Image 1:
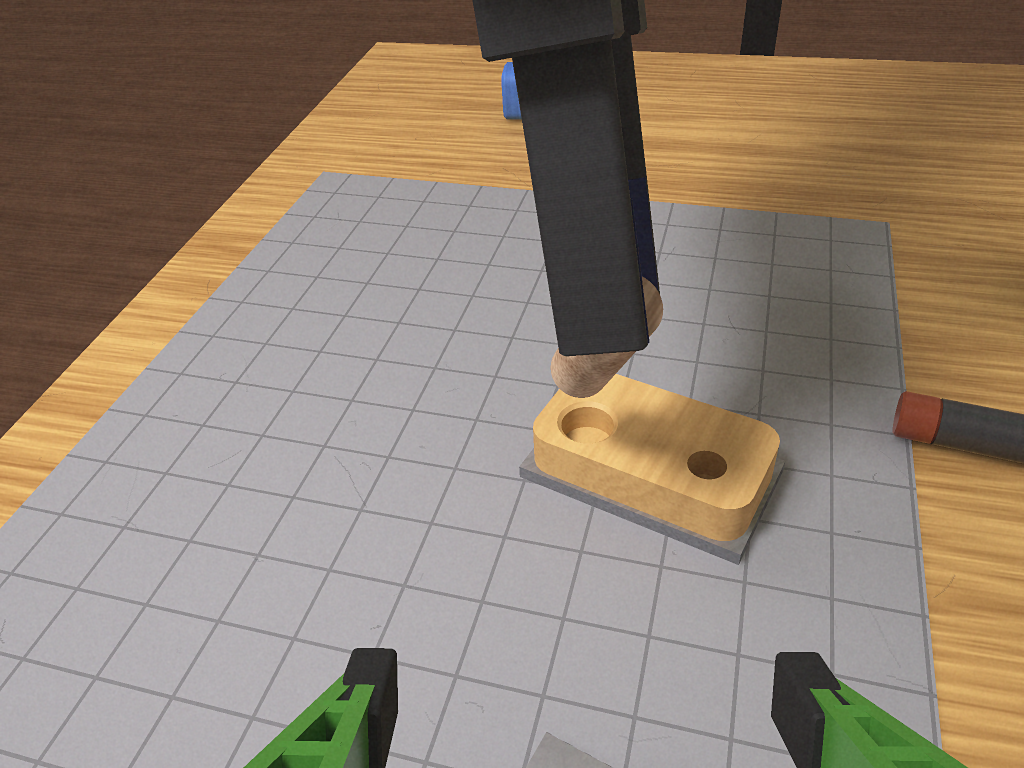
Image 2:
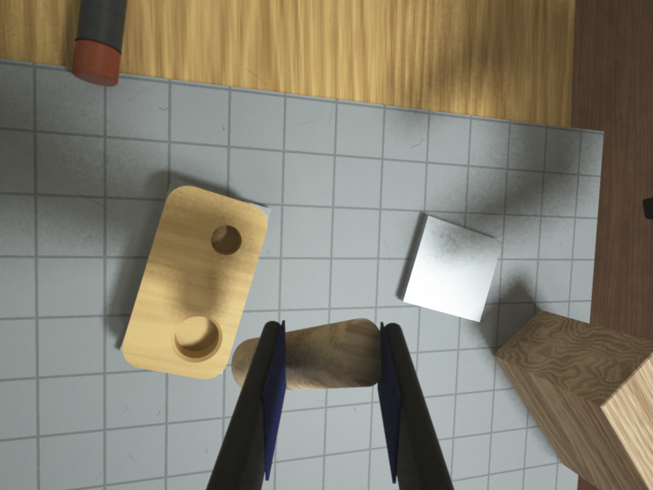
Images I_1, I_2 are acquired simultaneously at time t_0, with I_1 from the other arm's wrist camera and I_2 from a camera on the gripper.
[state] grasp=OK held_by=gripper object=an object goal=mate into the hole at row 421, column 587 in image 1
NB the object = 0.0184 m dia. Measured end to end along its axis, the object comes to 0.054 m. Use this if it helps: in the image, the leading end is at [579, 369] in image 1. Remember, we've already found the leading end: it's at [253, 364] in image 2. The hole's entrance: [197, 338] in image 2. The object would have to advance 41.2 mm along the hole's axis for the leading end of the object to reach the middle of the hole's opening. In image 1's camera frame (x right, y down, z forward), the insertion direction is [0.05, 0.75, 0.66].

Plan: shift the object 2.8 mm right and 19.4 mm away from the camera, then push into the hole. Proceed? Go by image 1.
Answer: Not yet. Swing the object's rear end 13° left and 32° away from the camera, pivoting on its leading end. Then make that move, and slide it straight in.
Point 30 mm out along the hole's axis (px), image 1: [588, 357]
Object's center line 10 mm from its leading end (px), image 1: [587, 359]
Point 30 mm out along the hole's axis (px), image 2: [196, 361]
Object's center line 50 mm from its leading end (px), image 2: [355, 352]
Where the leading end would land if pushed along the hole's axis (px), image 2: [242, 333]
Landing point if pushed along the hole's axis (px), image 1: [579, 461]
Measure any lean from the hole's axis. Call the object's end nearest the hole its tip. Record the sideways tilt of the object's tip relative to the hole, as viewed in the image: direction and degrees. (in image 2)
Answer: Left, 31°
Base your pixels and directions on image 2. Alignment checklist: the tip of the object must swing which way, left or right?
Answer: right
